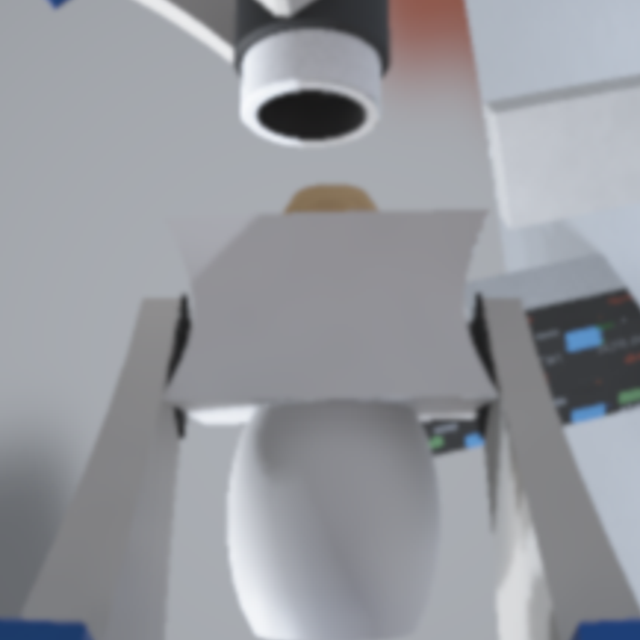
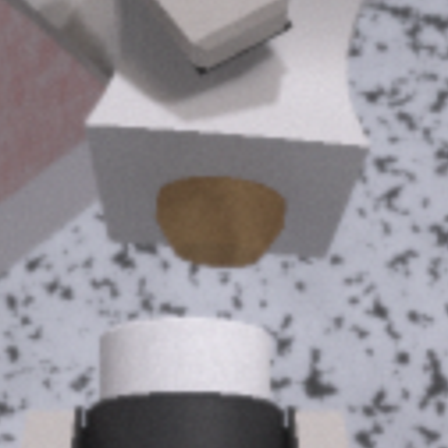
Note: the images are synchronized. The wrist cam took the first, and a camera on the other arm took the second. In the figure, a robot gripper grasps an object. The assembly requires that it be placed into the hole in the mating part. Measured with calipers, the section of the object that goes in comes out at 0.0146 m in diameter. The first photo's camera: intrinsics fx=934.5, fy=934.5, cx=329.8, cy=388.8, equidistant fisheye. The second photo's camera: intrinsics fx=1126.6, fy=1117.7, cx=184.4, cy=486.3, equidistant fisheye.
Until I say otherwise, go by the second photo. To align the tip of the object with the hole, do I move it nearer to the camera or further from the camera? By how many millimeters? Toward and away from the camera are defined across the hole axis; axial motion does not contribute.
2.4 mm nearer
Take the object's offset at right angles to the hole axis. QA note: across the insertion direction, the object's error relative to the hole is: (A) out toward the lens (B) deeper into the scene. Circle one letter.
B
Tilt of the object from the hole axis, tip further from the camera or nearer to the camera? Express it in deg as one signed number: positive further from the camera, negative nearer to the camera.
0
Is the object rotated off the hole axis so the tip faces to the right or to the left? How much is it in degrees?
5° left
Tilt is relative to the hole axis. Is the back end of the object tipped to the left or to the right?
right
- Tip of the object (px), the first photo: (330, 196)
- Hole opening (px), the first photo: (311, 116)
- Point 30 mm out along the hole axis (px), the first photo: (310, 336)
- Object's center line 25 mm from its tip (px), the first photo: (333, 385)
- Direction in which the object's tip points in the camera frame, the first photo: [-0.01, -0.99, 0.12]
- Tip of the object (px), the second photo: (217, 255)
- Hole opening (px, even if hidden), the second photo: (184, 337)
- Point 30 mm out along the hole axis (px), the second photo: (184, 86)
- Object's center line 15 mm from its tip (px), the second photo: (226, 134)
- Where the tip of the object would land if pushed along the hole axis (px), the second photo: (217, 342)
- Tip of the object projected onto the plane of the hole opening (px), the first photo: (330, 128)
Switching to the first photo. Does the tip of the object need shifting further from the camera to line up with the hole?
No
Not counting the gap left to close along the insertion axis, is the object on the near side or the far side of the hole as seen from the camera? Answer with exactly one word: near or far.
far
